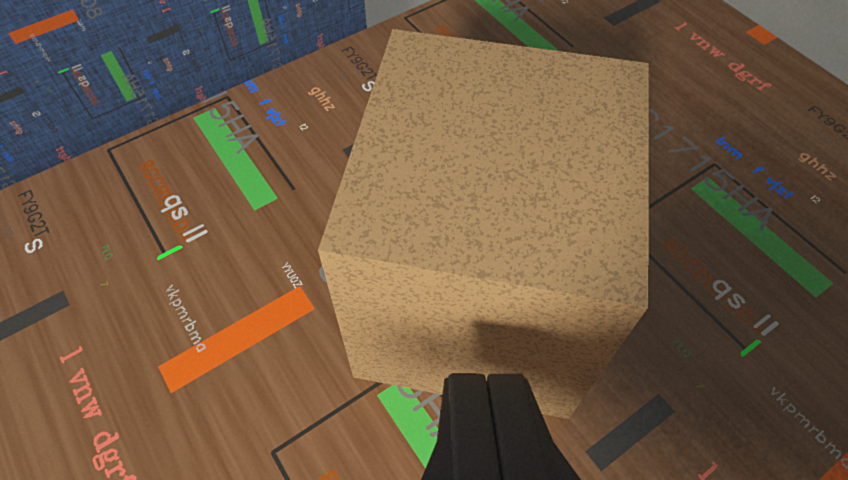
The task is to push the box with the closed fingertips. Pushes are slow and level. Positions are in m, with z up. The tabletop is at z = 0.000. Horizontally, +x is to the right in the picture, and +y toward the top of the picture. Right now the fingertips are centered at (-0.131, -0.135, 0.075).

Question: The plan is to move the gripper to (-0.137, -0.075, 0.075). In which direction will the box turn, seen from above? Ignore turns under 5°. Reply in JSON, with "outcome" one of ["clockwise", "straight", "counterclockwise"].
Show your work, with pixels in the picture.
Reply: The push goes from (483, 417) to (449, 207).
In the picture, it goes mostly up.
The center of mass is at (486, 236). Projected to the push's height, it's at (494, 182).
The push's line passes left of the center of mass.
Pushing up, left of the center of mass, turns it clockwise.
Answer: {"outcome": "clockwise"}

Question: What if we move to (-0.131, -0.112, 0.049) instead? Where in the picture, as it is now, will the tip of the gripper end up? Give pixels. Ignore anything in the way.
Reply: (472, 360)
